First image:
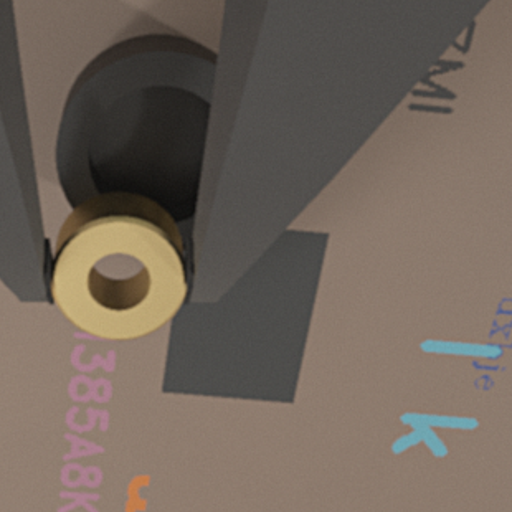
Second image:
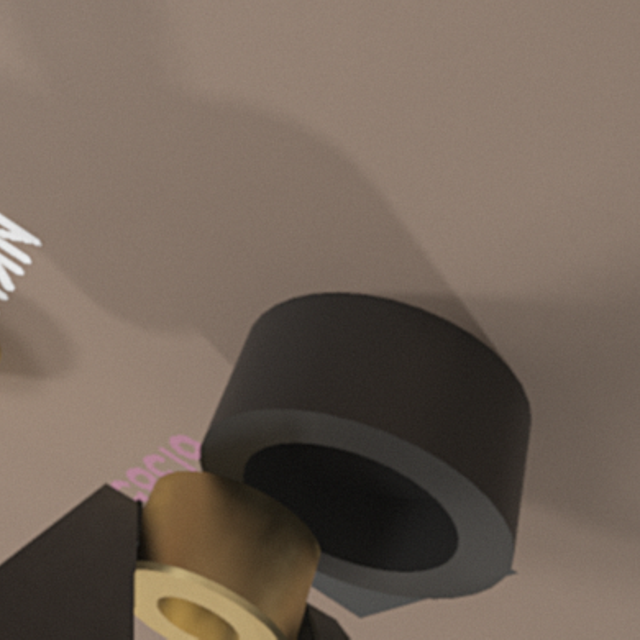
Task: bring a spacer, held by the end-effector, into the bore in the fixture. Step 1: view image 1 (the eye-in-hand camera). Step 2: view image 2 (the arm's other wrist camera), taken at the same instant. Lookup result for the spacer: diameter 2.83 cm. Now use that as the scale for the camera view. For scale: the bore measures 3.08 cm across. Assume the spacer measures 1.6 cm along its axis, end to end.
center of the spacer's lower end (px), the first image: x=118, y=252
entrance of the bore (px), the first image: x=160, y=157
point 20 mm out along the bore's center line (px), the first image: x=164, y=188
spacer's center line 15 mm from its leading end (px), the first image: x=118, y=280
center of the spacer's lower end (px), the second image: x=233, y=524
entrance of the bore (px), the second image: x=346, y=510
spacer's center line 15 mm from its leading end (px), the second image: x=199, y=615
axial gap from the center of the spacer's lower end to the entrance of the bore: 0.2 mm
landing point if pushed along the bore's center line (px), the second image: x=233, y=523
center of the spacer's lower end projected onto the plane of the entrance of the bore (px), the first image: x=118, y=252
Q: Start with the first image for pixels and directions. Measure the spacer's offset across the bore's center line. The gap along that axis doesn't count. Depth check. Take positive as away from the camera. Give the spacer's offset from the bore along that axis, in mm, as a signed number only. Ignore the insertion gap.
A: +21.2
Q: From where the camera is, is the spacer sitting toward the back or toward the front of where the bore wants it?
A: back
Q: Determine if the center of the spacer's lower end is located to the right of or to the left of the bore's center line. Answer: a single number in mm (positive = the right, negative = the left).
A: -10.2
